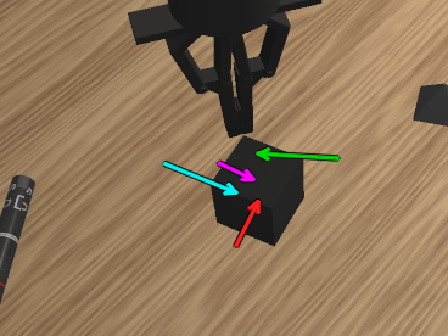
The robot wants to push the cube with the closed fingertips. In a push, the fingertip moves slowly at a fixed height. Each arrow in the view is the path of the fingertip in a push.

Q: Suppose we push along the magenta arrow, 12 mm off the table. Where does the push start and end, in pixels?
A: From (219, 163) to (253, 179)

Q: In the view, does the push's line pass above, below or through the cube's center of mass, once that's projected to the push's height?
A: Above it

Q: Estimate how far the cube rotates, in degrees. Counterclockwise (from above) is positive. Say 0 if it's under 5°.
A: -30
